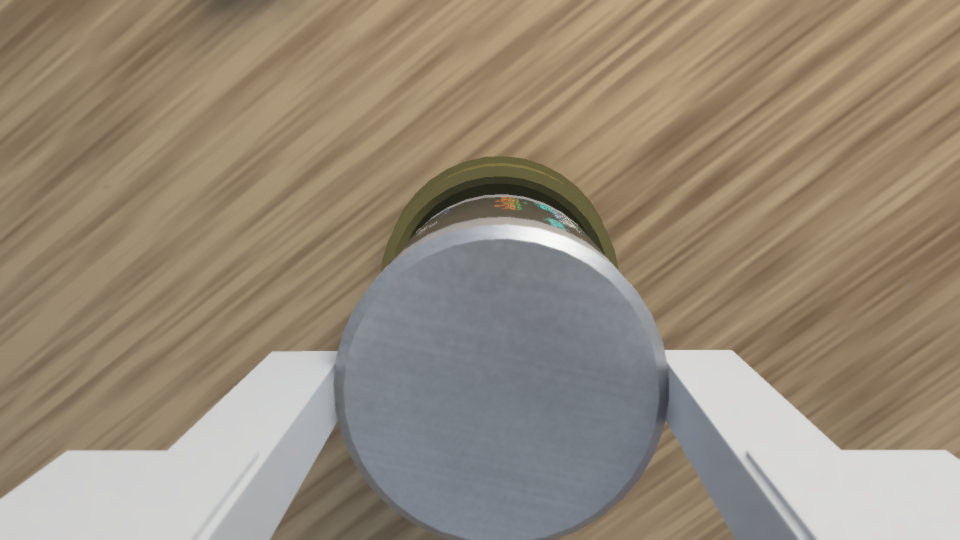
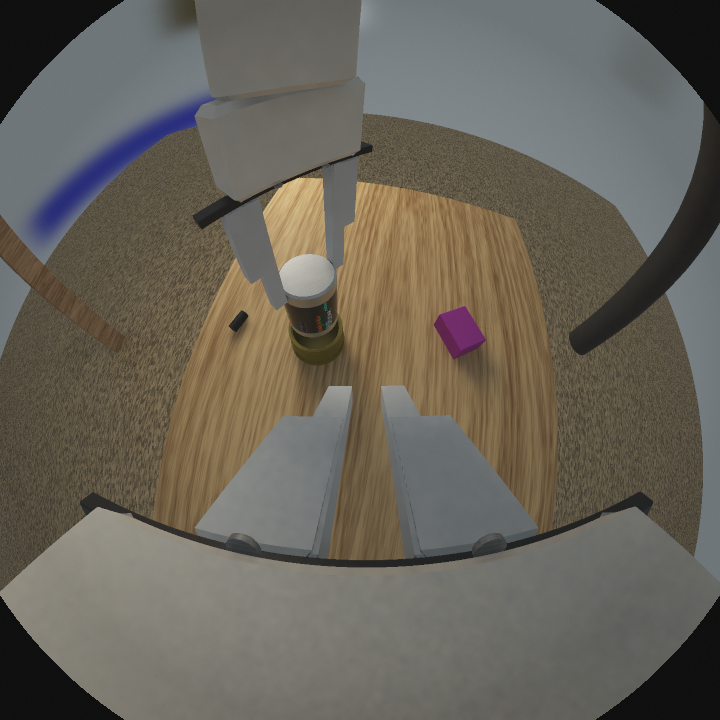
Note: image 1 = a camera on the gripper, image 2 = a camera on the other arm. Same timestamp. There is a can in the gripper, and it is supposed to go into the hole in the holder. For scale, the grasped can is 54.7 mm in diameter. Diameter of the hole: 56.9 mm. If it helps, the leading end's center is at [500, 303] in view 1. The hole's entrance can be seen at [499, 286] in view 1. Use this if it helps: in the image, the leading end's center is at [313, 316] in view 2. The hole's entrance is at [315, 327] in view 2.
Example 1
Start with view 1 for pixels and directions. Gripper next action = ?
It's lined up and straight, so push it straight in.
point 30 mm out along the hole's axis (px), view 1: [499, 308]
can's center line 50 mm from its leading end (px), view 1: [500, 355]
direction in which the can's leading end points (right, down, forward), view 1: [0.02, -0.16, 0.99]
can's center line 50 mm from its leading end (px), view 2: [309, 290]
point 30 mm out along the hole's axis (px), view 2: [312, 313]
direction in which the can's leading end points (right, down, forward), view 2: [-0.06, 0.38, 0.92]
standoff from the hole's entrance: 23.7 mm
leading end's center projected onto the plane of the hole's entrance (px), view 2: [315, 327]
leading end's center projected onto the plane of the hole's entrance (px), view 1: [500, 287]
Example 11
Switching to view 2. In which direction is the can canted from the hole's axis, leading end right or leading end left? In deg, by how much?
left, 0.1 degrees
